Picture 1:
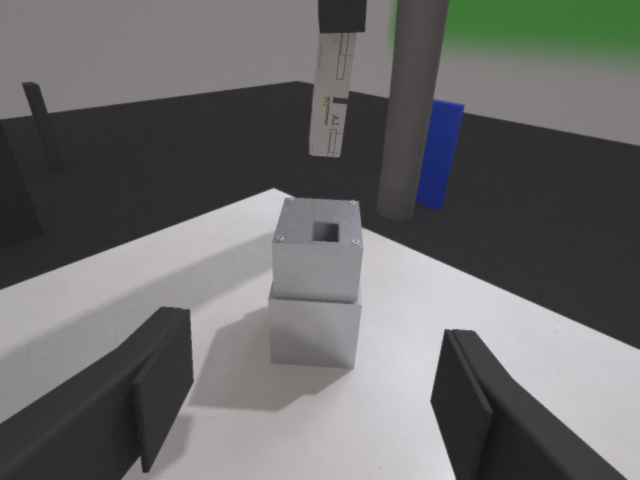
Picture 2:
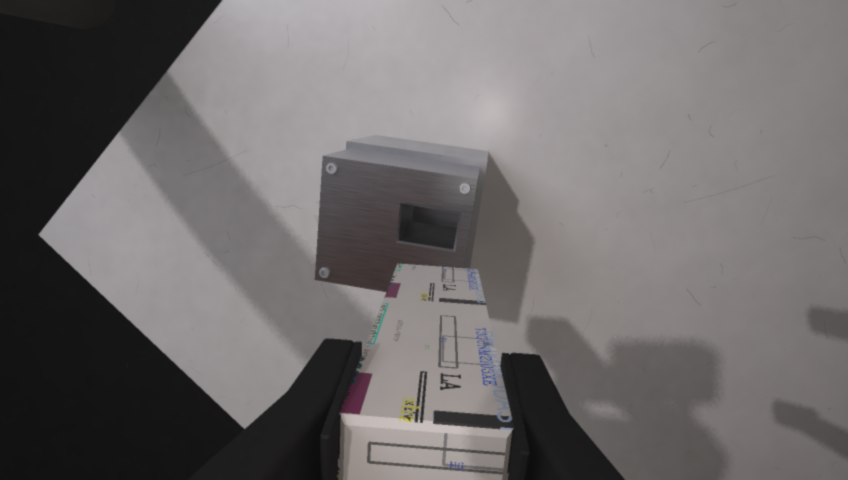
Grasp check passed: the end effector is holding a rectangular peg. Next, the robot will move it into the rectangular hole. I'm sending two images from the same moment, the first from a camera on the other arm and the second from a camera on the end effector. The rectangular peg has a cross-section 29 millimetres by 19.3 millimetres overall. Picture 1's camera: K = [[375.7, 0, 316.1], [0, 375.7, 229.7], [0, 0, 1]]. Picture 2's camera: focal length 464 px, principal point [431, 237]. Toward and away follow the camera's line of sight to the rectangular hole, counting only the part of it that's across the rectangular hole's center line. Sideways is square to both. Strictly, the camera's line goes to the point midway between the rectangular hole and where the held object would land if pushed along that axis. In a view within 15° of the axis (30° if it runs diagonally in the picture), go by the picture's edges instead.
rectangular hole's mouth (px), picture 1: [325, 231]
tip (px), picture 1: [323, 147]
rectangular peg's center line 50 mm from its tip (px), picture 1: [332, 67]
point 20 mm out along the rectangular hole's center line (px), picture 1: [327, 208]
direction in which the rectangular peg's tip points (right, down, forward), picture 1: [-0.09, 0.81, 0.57]
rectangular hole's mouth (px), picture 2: [427, 227]
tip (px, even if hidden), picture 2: [435, 290]
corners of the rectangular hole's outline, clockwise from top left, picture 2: [402, 204], [458, 213], [453, 250], [397, 241]
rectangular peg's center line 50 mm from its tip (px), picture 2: [431, 353]
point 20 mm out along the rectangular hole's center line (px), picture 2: [422, 237]
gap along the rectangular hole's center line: 71.3 mm
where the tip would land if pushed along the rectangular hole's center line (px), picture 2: [451, 239]
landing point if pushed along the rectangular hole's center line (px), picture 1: [319, 239]
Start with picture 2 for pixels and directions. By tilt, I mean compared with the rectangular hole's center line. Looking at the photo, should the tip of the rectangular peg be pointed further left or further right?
It should be pointed further right.
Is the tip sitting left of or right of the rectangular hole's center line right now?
right
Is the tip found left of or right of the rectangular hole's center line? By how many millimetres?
right, 13.7 mm
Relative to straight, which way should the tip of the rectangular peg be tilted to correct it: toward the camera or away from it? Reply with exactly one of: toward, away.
toward
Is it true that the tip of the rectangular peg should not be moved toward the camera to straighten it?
No
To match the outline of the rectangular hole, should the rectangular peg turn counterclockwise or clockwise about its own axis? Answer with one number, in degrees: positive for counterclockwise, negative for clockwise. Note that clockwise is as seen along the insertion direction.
-3.8
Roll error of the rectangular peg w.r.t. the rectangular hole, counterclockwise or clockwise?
counterclockwise
